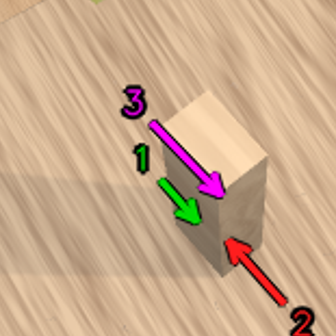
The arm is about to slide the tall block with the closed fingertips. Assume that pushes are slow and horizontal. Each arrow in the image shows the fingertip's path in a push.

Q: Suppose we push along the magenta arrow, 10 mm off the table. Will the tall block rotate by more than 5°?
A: Yes.
